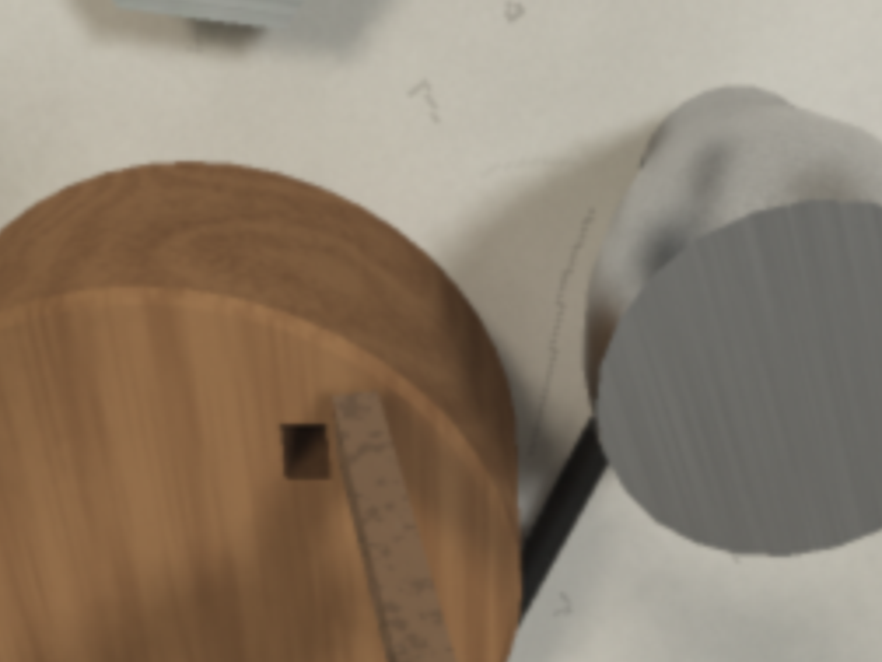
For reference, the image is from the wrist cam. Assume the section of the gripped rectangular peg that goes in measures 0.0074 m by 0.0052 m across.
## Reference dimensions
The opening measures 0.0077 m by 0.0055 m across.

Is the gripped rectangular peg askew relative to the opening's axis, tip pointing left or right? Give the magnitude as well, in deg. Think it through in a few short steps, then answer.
Tip at [356, 420]
30 mm back along its center line: [399, 583]
If it were straight, that would be at [334, 580]
The difference has a component of 65.0 px right
At about 10.1 px/mm, that's 65.0 / 10.1 = 6.4 mm
Its tail end leans asin(6.4 / 30) = 12° that way, so its tip points left
Answer: 12° left
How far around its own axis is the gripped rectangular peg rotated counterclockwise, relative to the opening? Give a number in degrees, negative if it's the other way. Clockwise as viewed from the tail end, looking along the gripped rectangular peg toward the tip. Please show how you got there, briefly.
Across its tip, its midline runs from [333, 422] to [378, 417]
Matched to the opening, that would run from [333, 422] to [378, 417]
So it's rolled about 0°
Answer: 0
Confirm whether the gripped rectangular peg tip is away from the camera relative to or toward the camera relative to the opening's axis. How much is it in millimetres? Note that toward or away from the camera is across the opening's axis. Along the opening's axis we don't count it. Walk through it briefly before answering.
Tip at [356, 420], opening at [306, 453]
Gap along the axis ≈ 3.8 mm
Pushed straight in, it lands at [358, 402]
Its miss has a component of 58.8 px toward the camera
Scale that way ≈ 7.22 px/mm
Offset = 58.8 / 7.22 = 8.1 mm
Answer: 8.1 mm toward
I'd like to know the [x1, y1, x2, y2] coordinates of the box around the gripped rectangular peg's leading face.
[331, 389, 379, 449]
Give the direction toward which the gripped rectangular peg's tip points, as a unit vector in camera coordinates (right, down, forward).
[-0.20, -0.67, 0.71]
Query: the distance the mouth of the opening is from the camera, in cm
17.0 cm
